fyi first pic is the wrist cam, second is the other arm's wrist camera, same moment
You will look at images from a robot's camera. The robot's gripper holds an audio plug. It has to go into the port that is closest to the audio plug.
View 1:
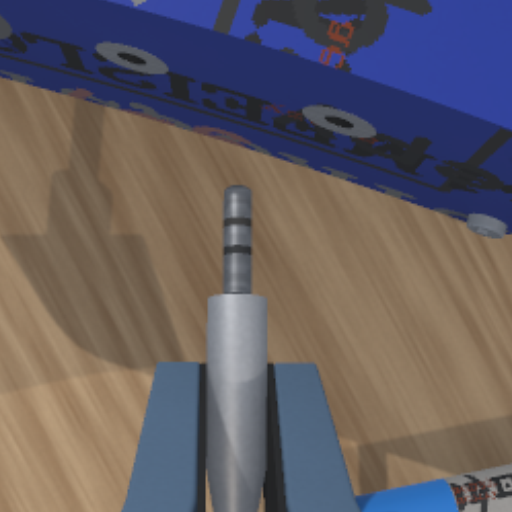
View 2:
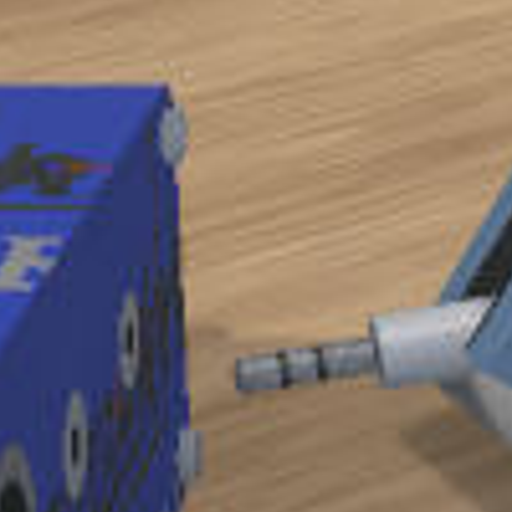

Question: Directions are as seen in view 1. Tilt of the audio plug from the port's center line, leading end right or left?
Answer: left
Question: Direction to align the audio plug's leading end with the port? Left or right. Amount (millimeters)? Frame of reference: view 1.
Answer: right, 9.4 mm
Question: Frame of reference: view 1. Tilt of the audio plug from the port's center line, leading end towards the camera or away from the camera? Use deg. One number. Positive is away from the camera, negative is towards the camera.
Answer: 5
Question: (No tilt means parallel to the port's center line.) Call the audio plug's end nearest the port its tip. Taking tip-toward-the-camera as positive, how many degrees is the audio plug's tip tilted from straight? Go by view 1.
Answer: -5 degrees
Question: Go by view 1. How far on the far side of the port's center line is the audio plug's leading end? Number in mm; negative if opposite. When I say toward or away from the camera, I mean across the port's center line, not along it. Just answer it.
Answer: 0.2
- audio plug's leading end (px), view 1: [237, 187]
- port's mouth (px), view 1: [339, 121]
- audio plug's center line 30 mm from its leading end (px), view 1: [236, 431]
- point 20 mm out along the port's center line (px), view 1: [291, 271]
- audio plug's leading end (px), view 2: [234, 377]
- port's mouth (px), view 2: [129, 340]
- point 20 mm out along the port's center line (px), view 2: [328, 343]
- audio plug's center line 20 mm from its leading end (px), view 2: [437, 343]
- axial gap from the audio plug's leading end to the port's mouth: 12.1 mm
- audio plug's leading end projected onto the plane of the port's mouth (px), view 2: [111, 375]
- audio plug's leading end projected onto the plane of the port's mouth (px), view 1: [267, 99]
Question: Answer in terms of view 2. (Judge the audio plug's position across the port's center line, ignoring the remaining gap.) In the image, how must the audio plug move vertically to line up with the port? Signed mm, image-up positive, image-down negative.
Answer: +3.5 mm
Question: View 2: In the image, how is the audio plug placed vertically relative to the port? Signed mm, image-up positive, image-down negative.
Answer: -3.5 mm
